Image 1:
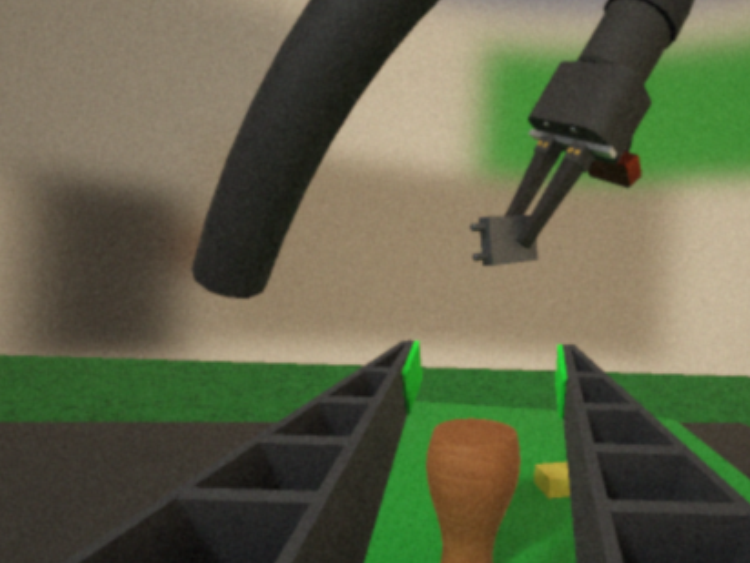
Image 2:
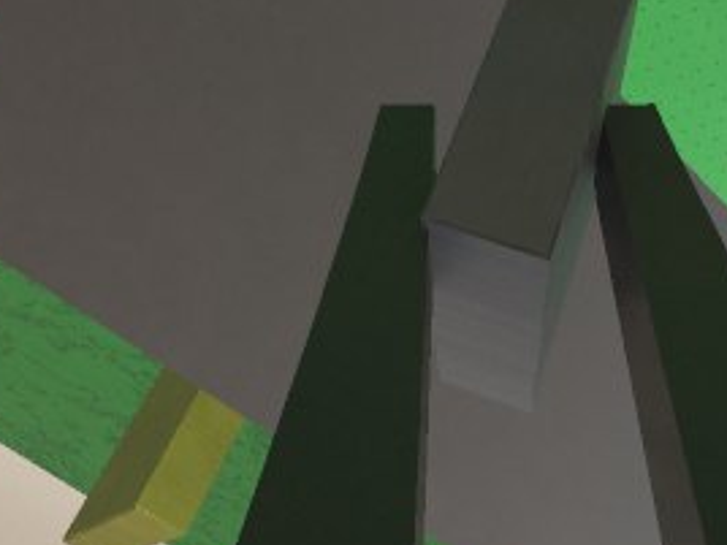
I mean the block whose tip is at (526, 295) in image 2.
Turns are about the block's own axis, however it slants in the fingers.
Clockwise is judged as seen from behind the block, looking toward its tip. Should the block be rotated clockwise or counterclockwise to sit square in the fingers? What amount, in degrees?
20° counterclockwise
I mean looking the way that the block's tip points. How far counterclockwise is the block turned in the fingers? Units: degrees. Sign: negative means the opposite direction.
-20
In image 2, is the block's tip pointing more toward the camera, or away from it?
Away
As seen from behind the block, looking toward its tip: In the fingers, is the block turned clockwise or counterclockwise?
Clockwise
